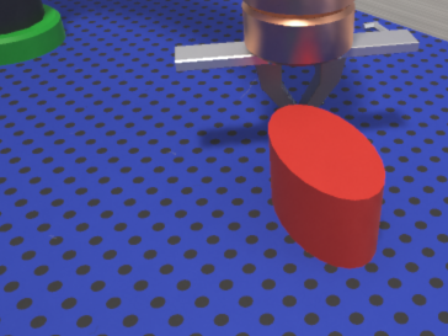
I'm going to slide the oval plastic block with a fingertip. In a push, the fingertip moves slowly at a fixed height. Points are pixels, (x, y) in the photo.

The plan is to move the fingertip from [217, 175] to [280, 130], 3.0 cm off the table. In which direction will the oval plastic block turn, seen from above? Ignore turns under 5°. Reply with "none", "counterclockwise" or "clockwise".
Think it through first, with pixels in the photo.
In the photo, it goes mostly right.
The center of mass is at [322, 181]. Projected to the push's height, it's at [322, 167].
The push's line passes above the center of mass.
Pushing right, above the center of mass, turns it clockwise.
Answer: clockwise
